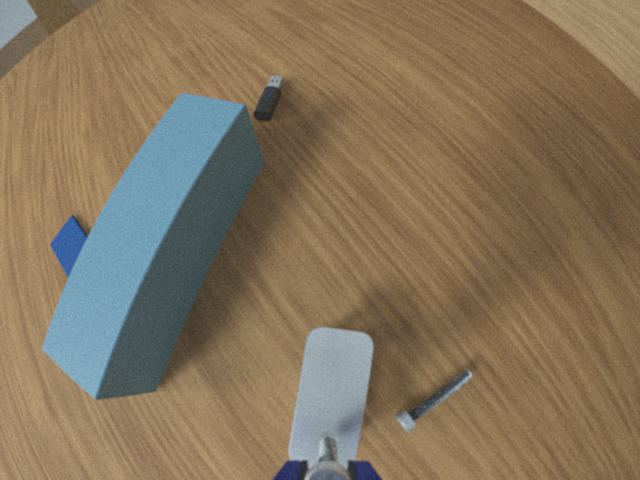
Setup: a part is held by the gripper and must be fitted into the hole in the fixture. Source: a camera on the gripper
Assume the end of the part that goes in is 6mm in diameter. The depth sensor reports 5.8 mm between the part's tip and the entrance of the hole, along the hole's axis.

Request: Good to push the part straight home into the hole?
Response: Yes. It's lined up and straight, so push it straight in.

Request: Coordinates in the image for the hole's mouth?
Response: (328, 439)

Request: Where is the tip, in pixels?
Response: (328, 443)

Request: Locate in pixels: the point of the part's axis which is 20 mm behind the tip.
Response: (327, 461)

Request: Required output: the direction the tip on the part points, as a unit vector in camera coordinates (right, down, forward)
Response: [0.03, 0.34, 0.94]

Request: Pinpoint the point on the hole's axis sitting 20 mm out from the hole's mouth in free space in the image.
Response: (328, 455)

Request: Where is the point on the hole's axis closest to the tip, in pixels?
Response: (328, 443)

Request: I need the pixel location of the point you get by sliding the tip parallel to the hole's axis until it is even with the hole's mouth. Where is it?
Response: (328, 439)

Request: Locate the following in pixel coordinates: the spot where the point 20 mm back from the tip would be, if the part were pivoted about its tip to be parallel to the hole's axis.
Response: (327, 461)
